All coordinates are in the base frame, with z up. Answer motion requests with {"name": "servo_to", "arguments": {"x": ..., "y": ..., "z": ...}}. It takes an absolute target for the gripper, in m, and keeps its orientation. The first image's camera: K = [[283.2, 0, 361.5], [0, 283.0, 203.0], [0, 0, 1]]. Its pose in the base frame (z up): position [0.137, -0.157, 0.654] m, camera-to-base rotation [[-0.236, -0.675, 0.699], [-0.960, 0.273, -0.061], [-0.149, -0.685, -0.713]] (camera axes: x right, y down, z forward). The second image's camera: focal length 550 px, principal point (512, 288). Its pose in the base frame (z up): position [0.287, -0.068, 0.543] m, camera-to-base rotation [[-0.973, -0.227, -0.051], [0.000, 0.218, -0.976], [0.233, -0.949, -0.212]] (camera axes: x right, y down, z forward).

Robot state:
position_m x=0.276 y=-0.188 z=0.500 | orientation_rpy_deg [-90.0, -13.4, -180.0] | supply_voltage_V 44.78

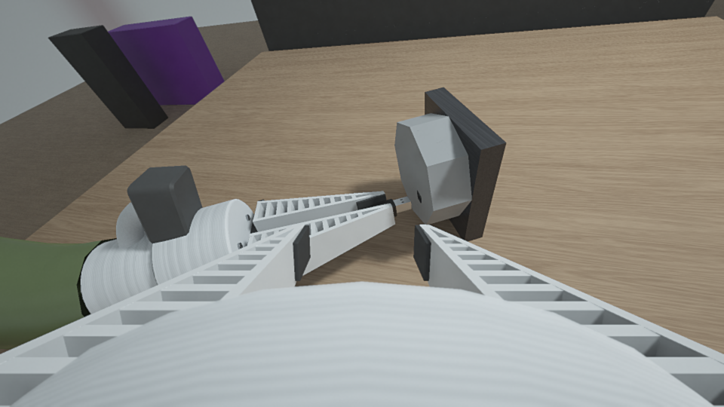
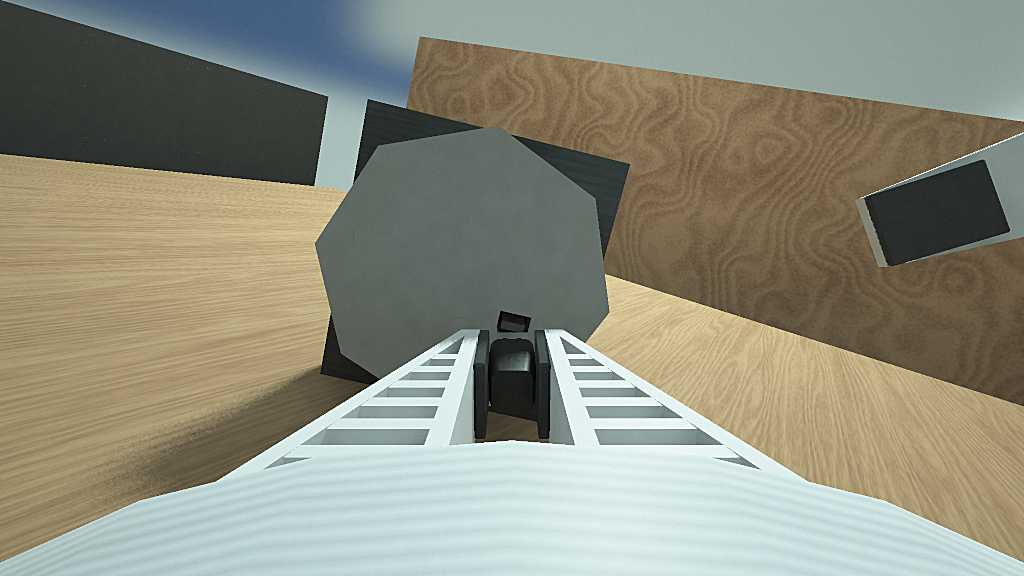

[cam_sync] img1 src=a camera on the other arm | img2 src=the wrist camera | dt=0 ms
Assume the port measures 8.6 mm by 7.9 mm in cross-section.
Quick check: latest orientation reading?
[-90.0, -13.4, -180.0]

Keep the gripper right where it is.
{"name": "servo_to", "arguments": {"x": 0.276, "y": -0.188, "z": 0.500}}
